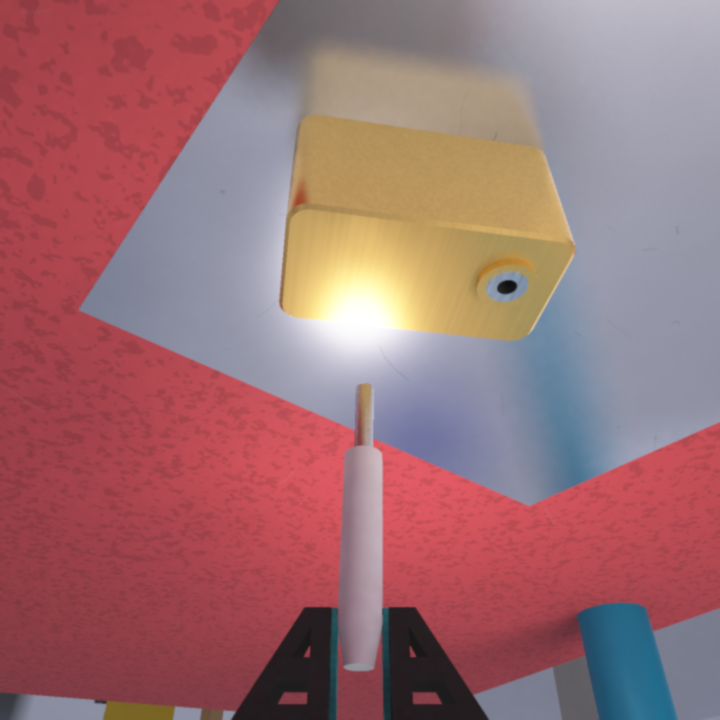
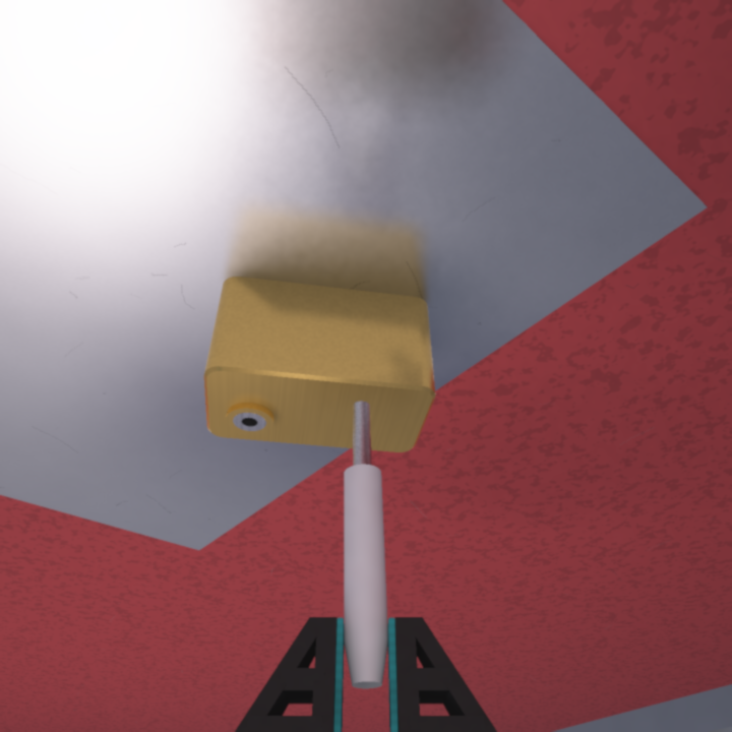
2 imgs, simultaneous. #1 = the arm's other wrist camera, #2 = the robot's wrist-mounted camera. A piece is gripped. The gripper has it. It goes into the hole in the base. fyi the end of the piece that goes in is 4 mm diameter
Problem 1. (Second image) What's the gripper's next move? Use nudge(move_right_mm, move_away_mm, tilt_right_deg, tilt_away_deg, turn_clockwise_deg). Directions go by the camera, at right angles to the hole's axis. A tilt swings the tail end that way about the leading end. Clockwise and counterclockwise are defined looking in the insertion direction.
nudge(-26.9, 25.2, -1, 0, 0)
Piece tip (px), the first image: x=364, y=386
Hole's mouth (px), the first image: x=507, y=287
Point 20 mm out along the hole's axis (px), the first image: x=522, y=361
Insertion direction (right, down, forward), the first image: [0.00, -0.78, 0.63]
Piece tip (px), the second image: x=361, y=404
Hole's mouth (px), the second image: x=249, y=421
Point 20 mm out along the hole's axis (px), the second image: x=240, y=489
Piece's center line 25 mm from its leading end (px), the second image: x=363, y=504
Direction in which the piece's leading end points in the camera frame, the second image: [-0.02, -0.78, 0.63]
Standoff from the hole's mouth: 9.8 mm
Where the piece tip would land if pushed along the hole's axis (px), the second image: x=361, y=370
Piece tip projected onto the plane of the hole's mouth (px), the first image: x=364, y=353
